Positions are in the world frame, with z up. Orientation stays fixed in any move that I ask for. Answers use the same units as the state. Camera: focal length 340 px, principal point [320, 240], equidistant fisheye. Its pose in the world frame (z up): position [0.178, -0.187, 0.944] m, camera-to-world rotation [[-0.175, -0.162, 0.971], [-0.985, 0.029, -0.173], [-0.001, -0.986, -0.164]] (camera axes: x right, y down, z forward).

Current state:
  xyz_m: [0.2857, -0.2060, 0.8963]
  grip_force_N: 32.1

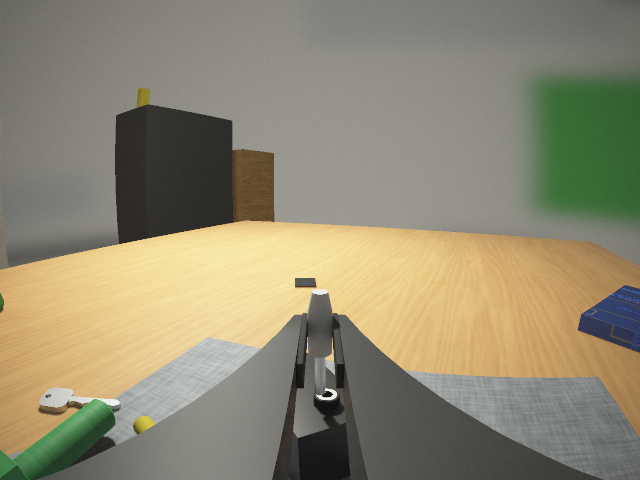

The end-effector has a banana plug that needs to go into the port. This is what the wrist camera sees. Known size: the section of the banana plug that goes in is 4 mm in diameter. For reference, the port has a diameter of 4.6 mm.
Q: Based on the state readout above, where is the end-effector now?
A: [0.2857, -0.2060, 0.8963]

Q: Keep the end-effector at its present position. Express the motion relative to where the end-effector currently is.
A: [0.0000, 0.0000, 0.0000]

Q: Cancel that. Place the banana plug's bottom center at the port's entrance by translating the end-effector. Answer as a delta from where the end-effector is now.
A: [0.0025, -0.0031, -0.0026]
